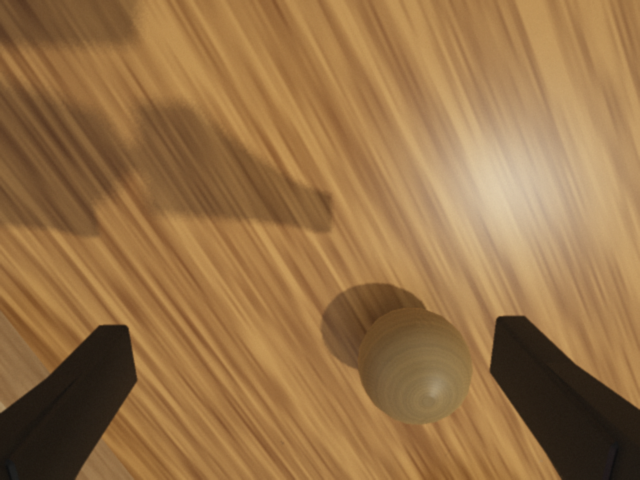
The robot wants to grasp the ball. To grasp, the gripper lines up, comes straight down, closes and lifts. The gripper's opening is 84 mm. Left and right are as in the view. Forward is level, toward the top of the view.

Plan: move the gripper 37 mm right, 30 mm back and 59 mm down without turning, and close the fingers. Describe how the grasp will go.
It's held firmly, and lifts cleanly.
